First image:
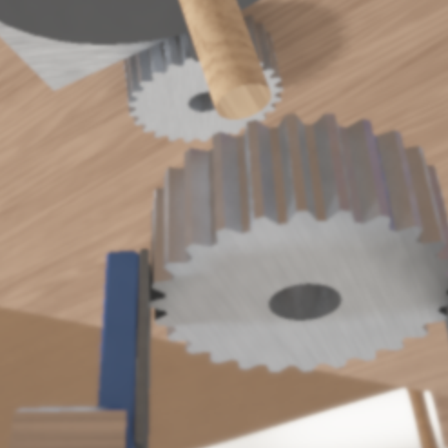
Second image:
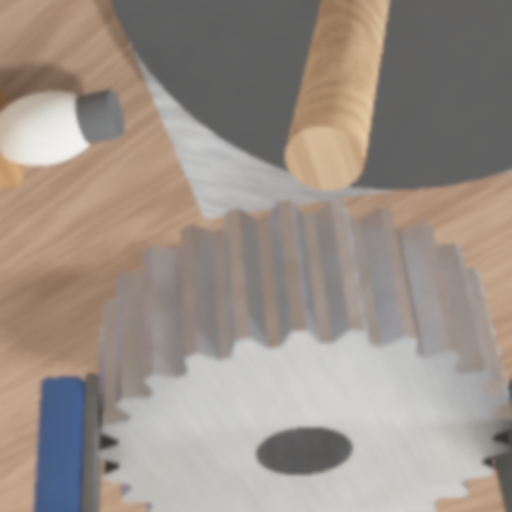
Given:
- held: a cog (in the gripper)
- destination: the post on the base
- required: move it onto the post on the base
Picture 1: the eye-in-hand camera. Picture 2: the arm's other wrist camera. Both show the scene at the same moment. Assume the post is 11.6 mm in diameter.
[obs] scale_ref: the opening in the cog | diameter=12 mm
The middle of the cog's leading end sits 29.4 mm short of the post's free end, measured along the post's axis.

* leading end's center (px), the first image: [294, 210]
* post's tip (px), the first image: [243, 102]
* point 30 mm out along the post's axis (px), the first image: [289, 230]
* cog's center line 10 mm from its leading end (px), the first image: [299, 257]
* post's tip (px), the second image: [324, 159]
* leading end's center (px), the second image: [290, 328]
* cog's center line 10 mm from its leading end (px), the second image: [297, 391]
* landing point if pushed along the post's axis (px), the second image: [317, 192]
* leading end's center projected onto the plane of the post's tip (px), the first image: [247, 82]

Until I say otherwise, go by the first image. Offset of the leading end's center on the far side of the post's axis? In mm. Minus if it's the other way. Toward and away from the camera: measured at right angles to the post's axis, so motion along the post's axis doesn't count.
-6.2

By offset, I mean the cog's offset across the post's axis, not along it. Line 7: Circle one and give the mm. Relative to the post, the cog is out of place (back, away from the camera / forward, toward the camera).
Forward, toward the camera, 6.2 mm

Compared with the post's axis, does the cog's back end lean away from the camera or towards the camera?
towards
